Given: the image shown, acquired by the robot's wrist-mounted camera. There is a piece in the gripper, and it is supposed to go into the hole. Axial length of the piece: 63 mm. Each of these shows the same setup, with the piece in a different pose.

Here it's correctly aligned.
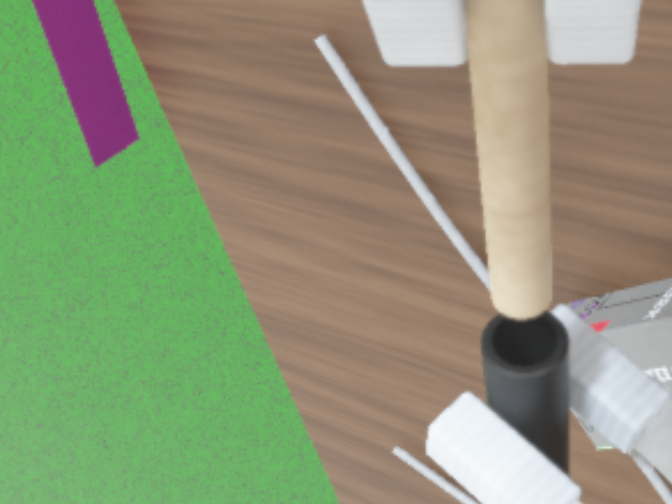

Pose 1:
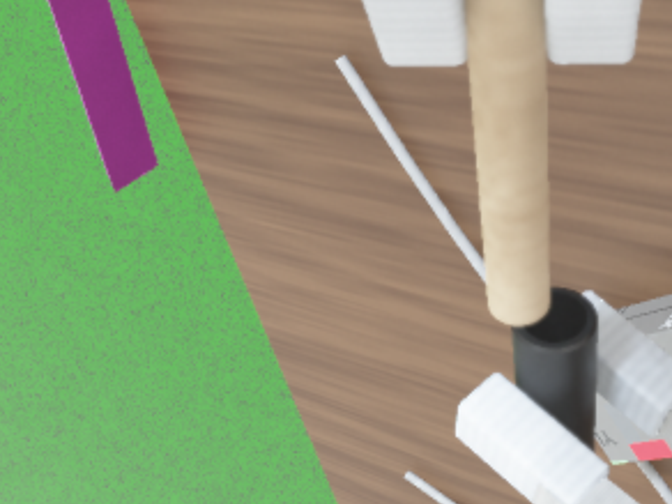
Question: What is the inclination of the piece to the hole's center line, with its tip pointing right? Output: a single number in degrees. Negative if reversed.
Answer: 0
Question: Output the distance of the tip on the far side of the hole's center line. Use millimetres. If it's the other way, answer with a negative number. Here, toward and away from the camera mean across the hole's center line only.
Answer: -4.6

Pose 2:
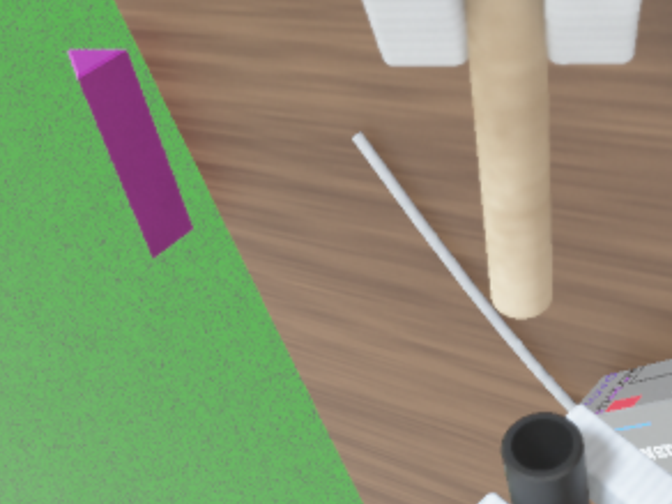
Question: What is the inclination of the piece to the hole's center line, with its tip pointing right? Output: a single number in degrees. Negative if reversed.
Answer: -3
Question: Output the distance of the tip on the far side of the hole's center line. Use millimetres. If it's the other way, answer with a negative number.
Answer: 4.7

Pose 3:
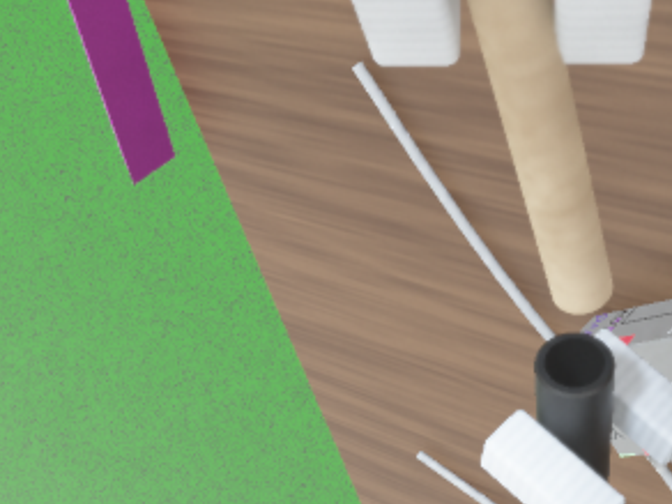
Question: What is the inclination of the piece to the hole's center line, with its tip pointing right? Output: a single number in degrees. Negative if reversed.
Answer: 9
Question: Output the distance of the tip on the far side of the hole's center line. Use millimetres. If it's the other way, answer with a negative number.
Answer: -4.6

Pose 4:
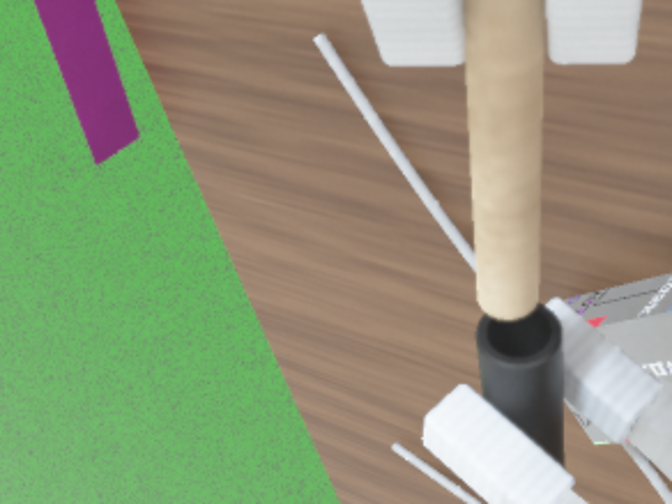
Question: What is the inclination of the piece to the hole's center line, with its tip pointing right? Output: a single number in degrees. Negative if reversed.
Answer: -2
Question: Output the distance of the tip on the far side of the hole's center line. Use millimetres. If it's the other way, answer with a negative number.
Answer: -2.1

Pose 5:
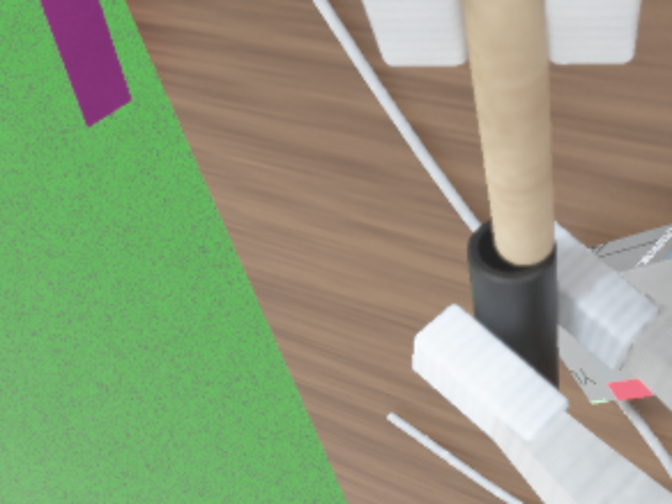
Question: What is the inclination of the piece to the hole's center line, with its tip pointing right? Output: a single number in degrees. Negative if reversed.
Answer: 1
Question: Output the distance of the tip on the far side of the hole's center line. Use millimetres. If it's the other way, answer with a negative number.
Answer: 0.2

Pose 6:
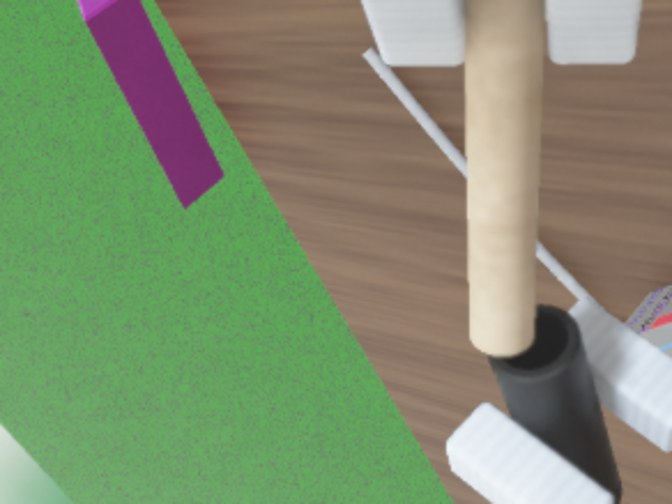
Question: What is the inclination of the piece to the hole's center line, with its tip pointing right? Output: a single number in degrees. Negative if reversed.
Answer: -15
